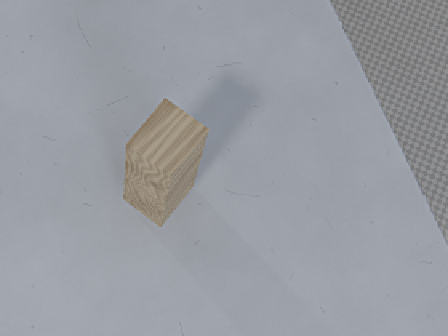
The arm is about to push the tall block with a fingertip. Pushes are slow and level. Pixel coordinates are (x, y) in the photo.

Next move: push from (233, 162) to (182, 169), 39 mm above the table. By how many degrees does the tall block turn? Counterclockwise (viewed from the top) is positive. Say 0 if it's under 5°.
0
